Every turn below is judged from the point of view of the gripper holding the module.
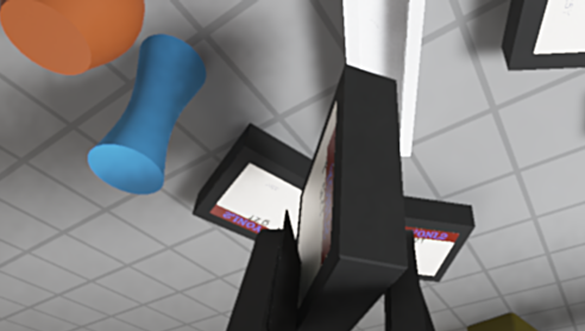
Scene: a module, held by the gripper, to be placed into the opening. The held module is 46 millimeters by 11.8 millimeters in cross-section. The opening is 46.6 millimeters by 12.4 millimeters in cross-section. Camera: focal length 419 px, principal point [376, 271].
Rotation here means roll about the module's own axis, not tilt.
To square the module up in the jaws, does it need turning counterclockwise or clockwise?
Counterclockwise
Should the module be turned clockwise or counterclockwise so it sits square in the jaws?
Counterclockwise
